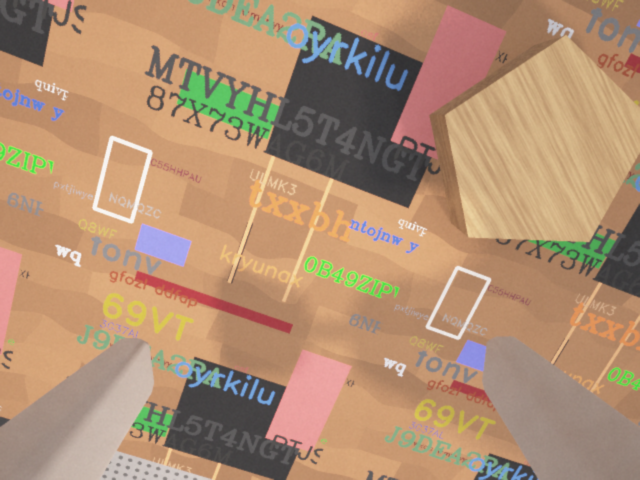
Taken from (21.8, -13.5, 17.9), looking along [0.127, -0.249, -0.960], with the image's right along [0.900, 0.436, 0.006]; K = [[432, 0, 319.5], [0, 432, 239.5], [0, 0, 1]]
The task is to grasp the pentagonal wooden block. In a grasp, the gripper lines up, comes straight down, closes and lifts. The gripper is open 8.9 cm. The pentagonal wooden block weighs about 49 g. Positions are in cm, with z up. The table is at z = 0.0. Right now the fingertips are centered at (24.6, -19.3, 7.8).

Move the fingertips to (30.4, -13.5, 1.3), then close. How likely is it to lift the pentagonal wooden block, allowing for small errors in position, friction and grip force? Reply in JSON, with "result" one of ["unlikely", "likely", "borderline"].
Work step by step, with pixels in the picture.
Open fingertips: (401, 214) and (626, 213)
Their height above the table: 1.3 cm
Way in: clear.
The fingers overlap it by 0.9 cm from their tips.
Width at the pads: 5.5 cm
Once gripped, the pads press on it about 20° from head-on.
Weight: about 49 g
Center of mass: (529, 152), 2.5 cm horizontally from the middle of where it's gripped
The pads can hold that.
Answer: {"result": "likely"}
